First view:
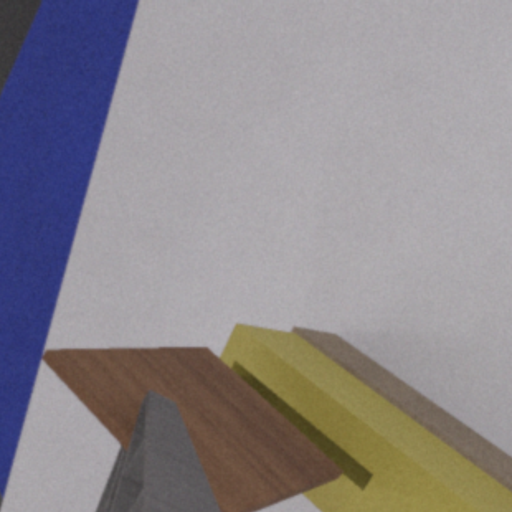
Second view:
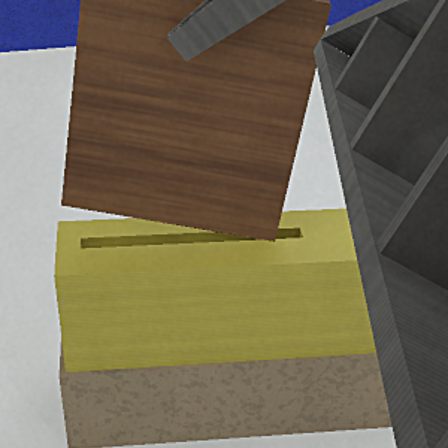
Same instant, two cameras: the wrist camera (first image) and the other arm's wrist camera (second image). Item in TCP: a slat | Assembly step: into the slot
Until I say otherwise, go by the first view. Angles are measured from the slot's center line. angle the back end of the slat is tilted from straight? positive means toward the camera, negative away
+9°
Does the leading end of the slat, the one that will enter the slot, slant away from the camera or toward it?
away
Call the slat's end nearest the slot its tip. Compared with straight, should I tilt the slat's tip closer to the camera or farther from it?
Closer to the camera.
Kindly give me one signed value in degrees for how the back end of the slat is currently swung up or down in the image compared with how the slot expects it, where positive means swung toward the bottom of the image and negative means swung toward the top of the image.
+6°
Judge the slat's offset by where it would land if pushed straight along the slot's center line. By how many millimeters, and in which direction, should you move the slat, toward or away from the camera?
4 mm toward the camera
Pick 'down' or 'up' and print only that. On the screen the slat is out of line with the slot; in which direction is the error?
up
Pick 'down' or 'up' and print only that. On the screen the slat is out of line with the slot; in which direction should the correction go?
down
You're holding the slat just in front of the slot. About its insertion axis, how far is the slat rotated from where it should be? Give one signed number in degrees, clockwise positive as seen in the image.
+6°
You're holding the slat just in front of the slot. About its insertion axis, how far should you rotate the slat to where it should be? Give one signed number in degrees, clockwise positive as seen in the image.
-6°
